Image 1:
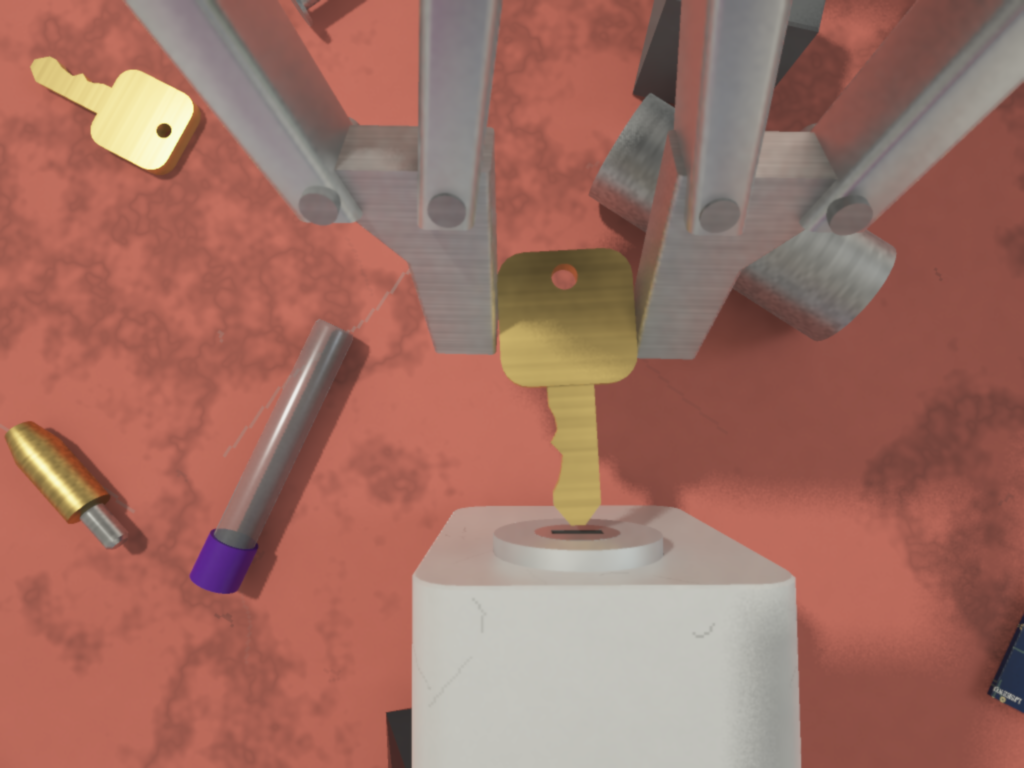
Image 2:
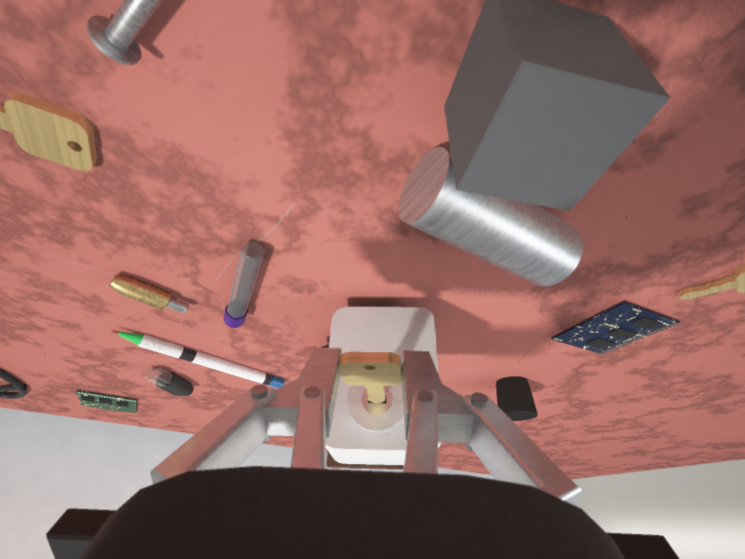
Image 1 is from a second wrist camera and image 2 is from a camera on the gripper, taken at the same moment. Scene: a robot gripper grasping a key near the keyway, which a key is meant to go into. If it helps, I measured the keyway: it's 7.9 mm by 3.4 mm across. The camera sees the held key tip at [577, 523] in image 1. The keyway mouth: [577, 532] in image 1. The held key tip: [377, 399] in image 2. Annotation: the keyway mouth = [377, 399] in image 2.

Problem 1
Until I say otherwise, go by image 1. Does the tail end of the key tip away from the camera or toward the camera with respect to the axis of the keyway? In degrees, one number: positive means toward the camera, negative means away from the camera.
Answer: -1
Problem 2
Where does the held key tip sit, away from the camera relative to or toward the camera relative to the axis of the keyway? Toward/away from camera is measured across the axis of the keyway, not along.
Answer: Toward
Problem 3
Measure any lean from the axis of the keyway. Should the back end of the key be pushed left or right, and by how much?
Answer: Right, 3°
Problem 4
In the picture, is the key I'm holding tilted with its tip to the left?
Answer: No
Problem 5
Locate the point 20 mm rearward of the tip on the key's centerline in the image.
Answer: [570, 392]
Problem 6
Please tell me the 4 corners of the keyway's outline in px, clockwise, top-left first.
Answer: [550, 530], [601, 530], [604, 534], [552, 534]
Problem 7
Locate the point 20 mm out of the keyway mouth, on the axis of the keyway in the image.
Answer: [575, 401]
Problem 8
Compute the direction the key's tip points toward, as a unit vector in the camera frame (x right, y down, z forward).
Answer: [0.05, 1.00, -0.07]
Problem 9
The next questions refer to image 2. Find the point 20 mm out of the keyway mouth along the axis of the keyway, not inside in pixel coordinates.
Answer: [375, 382]
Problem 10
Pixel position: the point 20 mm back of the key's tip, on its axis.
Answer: [373, 381]
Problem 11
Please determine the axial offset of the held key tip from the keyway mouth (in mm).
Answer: 1.4
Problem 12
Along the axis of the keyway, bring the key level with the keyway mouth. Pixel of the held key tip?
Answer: [377, 400]
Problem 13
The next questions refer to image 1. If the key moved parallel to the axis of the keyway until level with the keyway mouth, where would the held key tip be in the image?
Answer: [577, 533]
